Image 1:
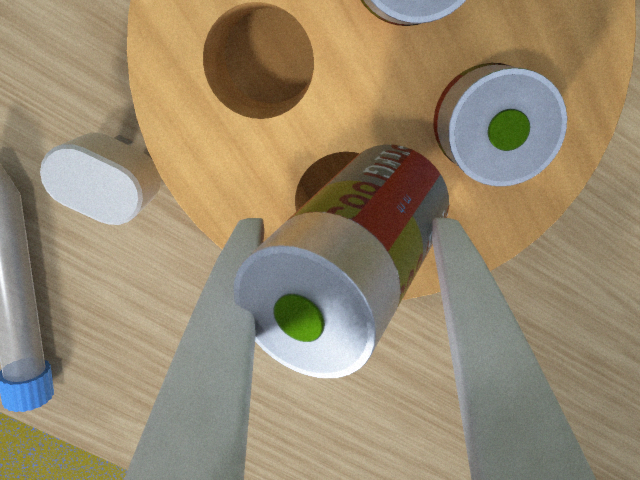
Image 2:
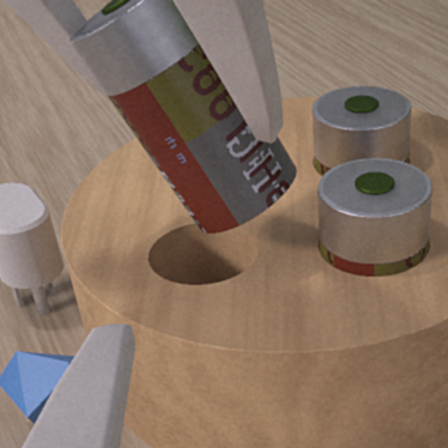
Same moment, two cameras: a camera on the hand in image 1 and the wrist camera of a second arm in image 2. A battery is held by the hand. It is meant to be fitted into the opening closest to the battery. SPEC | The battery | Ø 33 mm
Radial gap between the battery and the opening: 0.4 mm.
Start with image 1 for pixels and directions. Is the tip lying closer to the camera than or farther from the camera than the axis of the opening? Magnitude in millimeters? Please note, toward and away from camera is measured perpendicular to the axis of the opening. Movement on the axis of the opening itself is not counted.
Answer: Closer, 2.7 mm
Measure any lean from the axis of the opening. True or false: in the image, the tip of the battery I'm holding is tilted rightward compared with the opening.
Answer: True
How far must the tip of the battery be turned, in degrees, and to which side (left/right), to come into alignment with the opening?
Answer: 26.9 degrees, left
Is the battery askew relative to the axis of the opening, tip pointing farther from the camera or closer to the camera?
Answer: Closer
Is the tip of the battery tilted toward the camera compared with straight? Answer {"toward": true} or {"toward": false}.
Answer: {"toward": true}
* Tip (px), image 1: (393, 197)
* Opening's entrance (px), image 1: (345, 201)
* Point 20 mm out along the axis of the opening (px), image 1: (348, 221)
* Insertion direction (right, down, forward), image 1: [0.00, -0.36, 0.93]
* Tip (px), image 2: (247, 198)
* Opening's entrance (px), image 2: (203, 251)
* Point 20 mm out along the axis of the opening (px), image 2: (195, 194)
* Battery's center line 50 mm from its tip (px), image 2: (147, 42)
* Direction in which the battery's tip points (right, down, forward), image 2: [0.48, 0.71, 0.52]
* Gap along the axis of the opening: 18.6 mm
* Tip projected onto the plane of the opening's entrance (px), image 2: (252, 251)
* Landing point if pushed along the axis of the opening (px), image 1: (386, 181)
